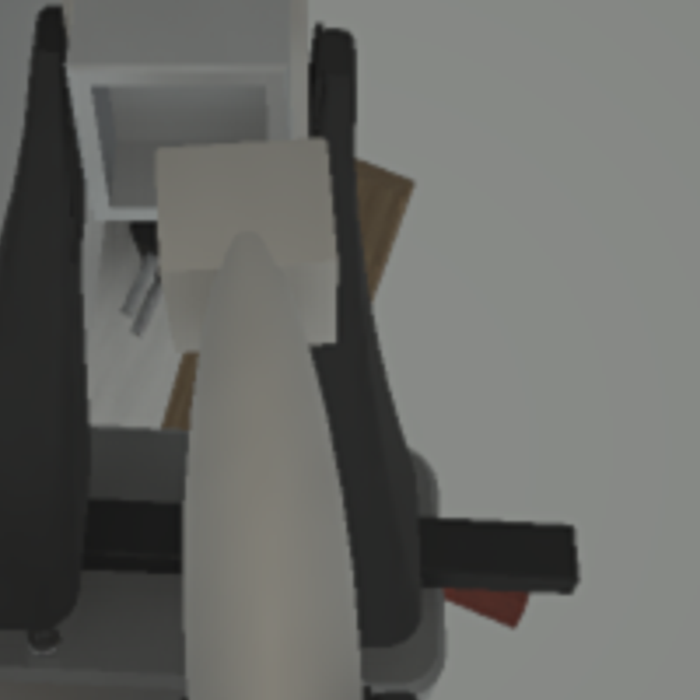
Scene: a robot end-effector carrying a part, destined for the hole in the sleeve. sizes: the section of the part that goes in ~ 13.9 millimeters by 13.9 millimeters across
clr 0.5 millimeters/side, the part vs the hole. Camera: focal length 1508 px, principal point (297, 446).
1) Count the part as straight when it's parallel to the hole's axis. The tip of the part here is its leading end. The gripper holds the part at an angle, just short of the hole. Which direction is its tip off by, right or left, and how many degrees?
Left, 5 degrees
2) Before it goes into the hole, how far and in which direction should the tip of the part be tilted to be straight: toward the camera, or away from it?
11° away from the camera
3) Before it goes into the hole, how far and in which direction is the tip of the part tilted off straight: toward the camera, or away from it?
11° toward the camera
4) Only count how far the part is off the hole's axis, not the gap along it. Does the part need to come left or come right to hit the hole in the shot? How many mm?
Left, 5.4 mm
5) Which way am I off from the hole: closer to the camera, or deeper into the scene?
Closer to the camera.
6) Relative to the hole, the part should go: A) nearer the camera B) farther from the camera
B
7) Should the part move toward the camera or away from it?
away
